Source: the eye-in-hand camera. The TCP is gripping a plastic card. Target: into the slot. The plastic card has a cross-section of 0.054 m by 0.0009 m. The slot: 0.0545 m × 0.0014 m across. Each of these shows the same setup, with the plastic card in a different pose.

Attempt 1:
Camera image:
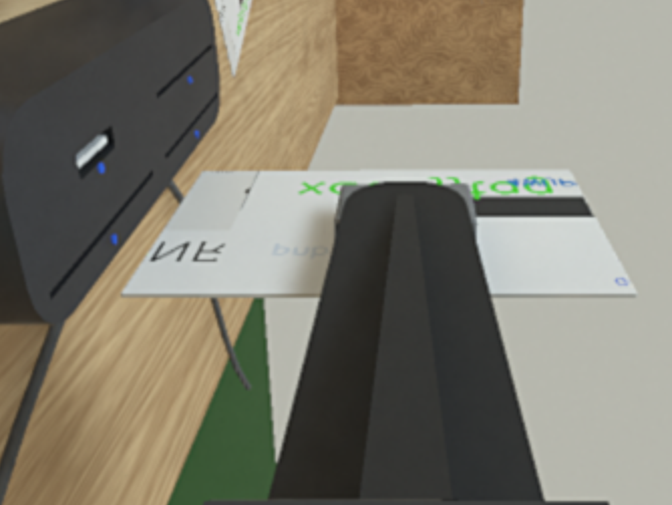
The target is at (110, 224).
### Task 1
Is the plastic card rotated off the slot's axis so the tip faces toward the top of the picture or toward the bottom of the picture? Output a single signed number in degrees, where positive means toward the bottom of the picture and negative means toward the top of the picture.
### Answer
0
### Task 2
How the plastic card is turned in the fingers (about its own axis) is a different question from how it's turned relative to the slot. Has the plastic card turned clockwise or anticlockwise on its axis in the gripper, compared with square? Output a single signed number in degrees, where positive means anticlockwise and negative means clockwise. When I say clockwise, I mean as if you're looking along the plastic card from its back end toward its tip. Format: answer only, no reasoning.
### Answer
0
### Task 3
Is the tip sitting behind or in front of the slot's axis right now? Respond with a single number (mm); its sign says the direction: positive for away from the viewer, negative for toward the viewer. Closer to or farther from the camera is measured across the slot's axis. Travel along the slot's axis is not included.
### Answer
0
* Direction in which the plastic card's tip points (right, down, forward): [-1.00, 0.00, 0.01]

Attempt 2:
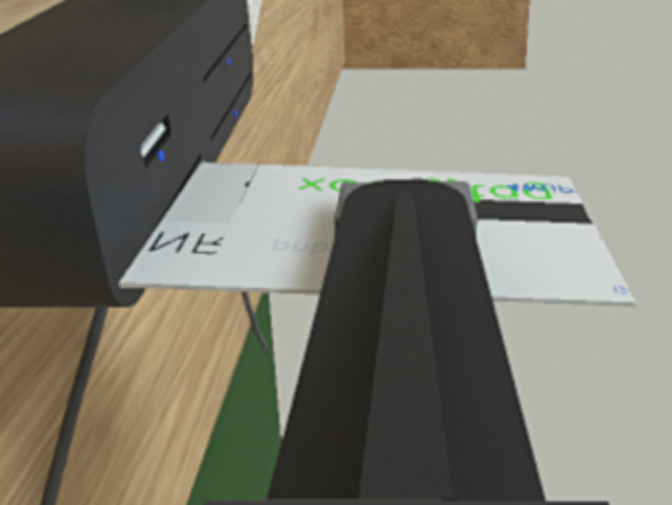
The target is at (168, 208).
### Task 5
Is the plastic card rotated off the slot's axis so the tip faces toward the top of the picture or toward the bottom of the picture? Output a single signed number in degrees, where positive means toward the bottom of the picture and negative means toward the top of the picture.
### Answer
-2
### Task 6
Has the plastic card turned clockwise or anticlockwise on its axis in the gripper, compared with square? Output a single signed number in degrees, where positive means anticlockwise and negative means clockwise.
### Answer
0
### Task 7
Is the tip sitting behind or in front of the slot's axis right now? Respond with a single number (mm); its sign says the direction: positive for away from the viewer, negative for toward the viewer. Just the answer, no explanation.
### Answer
-7
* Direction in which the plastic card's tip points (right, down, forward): [-1.00, -0.04, -0.01]

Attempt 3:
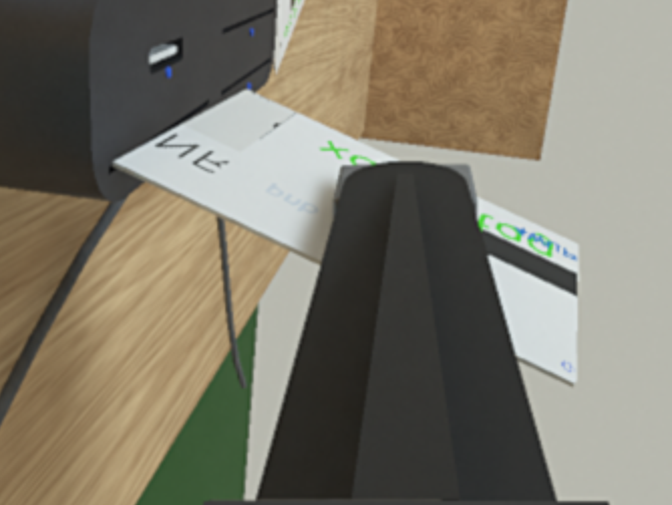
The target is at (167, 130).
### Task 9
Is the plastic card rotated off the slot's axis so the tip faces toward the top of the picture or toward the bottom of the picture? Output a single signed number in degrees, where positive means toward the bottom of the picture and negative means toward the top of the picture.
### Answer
-18
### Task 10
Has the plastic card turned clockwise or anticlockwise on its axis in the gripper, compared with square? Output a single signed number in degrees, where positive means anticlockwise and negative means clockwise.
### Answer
-3
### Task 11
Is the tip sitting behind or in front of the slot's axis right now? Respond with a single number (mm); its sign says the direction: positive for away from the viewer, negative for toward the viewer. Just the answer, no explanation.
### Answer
0
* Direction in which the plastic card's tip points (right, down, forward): [-0.90, -0.43, 0.06]

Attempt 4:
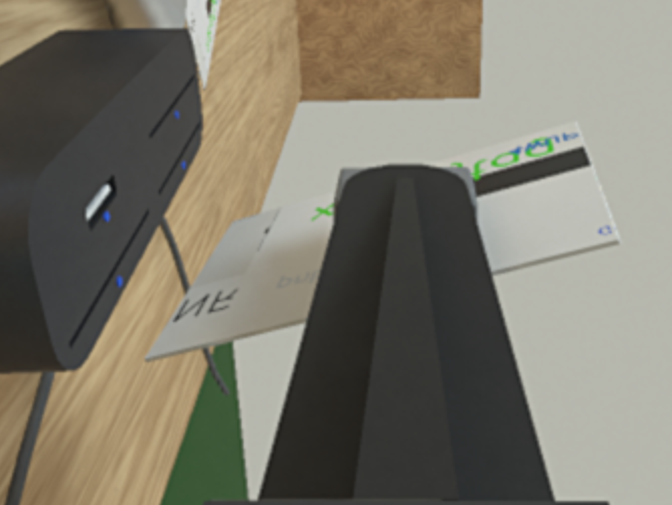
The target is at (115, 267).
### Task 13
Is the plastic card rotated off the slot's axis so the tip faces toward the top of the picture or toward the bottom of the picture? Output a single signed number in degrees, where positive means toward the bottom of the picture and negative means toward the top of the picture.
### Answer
12
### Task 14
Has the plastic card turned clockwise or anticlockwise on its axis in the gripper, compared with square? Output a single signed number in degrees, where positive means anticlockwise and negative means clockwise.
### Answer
1
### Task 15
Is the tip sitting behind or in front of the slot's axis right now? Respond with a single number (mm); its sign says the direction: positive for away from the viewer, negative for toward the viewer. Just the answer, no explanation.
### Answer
2
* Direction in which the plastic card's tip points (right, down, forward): [-0.94, 0.27, 0.22]

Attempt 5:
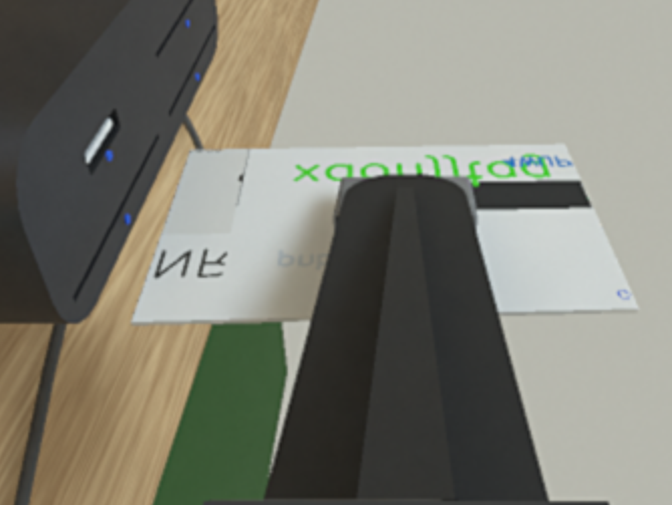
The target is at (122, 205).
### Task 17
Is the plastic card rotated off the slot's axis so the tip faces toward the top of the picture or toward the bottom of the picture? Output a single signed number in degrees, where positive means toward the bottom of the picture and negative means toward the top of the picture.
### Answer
1
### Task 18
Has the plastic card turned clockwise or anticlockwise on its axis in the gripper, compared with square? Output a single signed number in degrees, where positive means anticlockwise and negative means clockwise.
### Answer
11
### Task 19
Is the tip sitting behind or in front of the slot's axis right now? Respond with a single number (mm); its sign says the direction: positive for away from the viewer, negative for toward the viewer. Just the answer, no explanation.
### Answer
-5
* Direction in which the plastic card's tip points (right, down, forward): [-1.00, 0.02, -0.05]

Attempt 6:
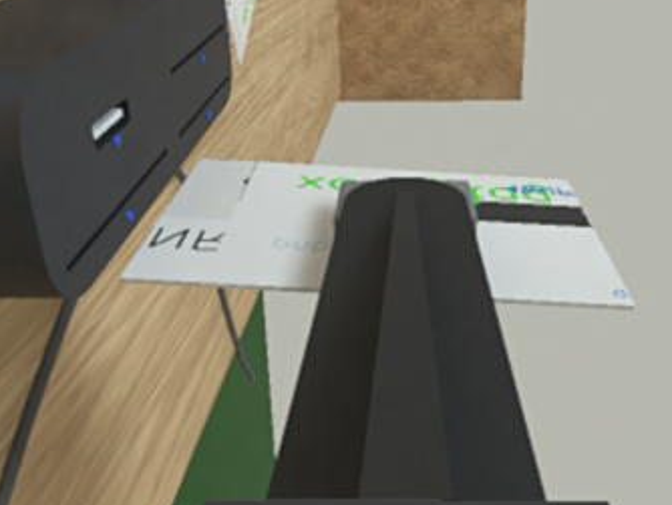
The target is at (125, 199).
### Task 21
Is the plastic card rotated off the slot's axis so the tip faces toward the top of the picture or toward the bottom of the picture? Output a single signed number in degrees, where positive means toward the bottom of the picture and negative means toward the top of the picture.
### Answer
-3
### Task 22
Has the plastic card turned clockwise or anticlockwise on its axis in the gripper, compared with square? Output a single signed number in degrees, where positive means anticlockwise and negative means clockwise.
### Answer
0
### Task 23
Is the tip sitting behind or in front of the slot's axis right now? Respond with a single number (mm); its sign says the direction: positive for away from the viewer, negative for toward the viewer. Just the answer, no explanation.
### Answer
3
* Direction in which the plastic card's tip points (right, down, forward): [-1.00, -0.06, -0.03]

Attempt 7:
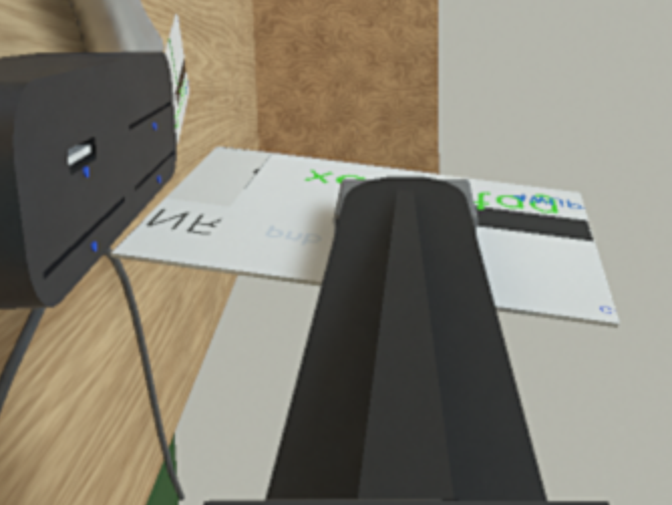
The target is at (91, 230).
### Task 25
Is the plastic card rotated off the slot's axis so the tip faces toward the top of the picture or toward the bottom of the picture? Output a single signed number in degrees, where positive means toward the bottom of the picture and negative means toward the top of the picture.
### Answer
-9
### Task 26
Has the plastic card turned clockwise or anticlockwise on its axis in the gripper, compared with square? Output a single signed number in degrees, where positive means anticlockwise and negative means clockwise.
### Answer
-1
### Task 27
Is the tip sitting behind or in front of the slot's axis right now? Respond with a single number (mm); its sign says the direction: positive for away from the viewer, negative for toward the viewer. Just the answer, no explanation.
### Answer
-1
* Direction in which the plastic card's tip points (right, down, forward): [-0.99, -0.13, 0.06]

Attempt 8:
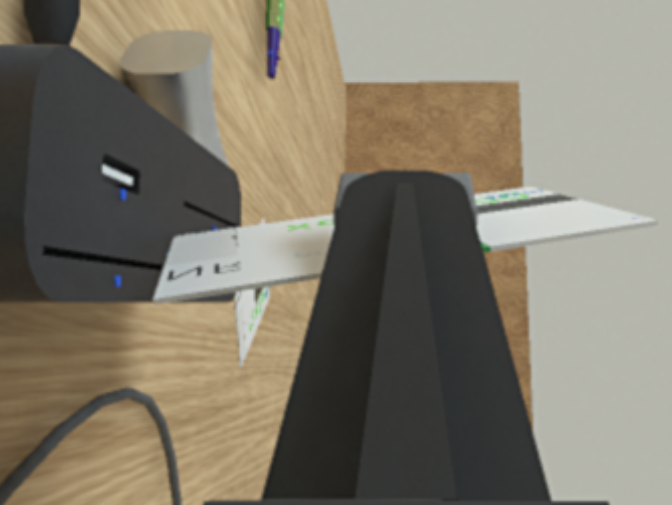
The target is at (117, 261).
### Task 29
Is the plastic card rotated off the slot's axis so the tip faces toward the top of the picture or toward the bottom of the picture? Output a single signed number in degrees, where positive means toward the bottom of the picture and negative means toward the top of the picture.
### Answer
9
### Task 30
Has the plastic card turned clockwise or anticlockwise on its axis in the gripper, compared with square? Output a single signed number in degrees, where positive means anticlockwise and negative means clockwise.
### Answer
-16
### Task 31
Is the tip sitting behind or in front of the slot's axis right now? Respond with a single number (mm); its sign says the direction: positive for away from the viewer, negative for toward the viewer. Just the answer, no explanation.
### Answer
6
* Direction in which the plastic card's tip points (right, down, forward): [-0.97, 0.13, -0.22]
